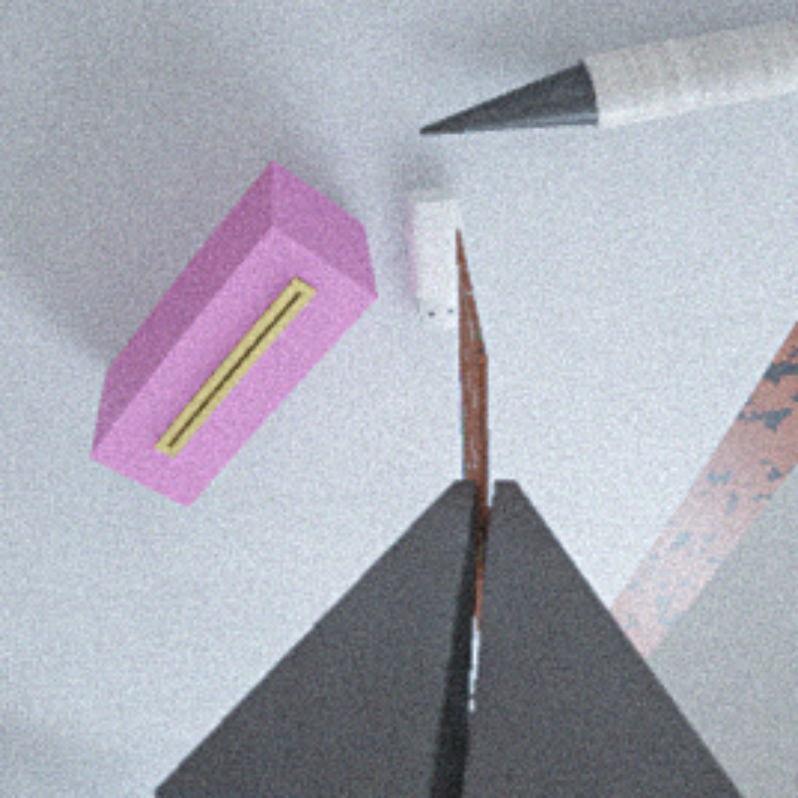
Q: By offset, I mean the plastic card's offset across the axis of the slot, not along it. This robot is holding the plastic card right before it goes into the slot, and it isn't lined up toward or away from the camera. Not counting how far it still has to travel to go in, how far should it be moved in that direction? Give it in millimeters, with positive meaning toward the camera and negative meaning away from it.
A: -17.5 mm
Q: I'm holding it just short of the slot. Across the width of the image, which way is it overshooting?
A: To the right.
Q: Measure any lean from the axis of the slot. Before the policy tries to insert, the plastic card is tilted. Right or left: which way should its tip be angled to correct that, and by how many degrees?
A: Left, 7 degrees
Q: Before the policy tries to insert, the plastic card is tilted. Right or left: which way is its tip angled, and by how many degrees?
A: Right, 7 degrees
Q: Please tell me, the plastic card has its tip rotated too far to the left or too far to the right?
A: Too far to the right.
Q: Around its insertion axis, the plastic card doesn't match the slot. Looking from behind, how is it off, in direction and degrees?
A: Counter-clockwise by 42°
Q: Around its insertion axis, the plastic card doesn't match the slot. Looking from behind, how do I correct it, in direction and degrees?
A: Clockwise by 42°
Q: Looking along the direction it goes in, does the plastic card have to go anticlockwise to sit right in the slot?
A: No
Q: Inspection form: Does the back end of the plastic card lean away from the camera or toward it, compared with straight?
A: The back end leans 19° toward the camera.
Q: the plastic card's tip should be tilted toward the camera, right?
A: yes
